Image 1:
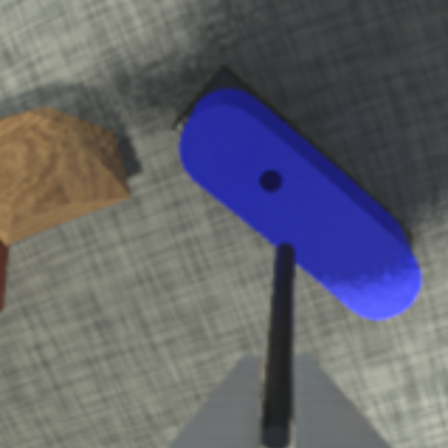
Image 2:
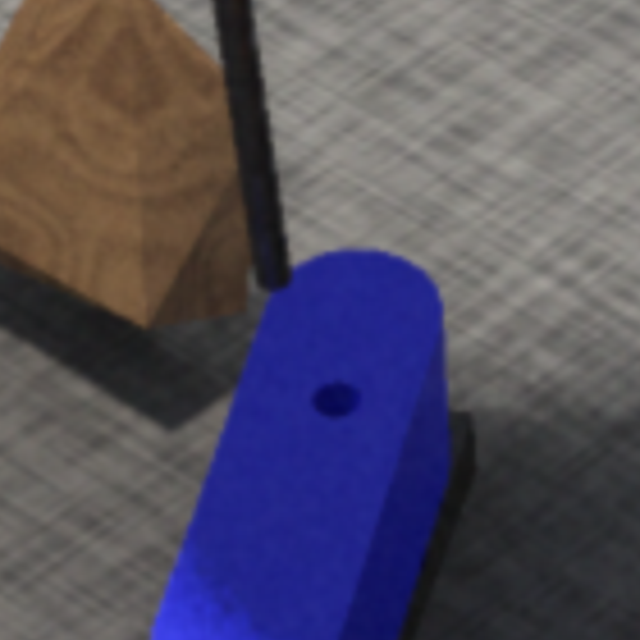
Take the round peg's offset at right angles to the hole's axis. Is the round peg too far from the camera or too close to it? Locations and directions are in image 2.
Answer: Too close to the camera, by 5.6 mm.
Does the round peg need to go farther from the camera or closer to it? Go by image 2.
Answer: Farther from the camera, by 5.6 mm.
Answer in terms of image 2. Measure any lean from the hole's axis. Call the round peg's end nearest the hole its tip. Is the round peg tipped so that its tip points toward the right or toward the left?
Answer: Its tip points toward the right.
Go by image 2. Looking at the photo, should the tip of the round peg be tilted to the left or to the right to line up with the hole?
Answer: To the left.
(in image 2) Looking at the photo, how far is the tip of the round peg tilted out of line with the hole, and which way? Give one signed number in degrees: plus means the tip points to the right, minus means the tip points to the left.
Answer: 3°
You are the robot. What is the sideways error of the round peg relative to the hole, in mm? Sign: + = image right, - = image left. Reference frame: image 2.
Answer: -6.1 mm
